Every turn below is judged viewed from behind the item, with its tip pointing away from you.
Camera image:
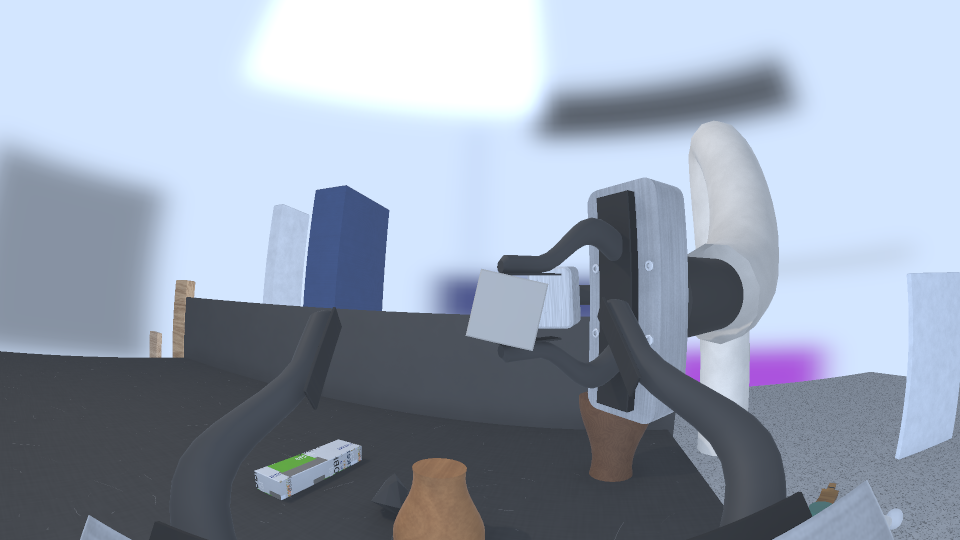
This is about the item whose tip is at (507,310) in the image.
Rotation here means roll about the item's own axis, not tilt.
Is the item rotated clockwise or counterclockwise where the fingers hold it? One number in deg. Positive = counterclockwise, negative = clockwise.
13
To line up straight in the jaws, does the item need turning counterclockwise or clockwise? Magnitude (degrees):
13° clockwise
